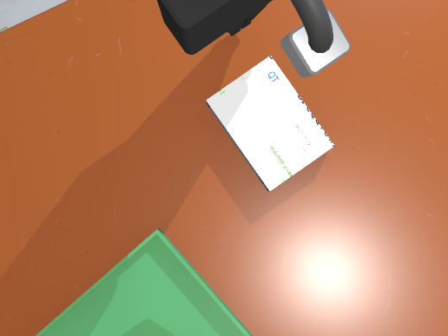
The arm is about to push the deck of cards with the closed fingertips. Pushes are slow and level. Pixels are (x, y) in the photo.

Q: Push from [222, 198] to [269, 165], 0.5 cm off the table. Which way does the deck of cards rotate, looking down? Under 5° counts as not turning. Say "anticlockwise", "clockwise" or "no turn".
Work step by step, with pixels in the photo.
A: In the photo, it goes mostly right.
The center of mass is at [269, 124].
The push's line passes below the center of mass.
Pushing right, below the center of mass, turns it counterclockwise.
Answer: anticlockwise
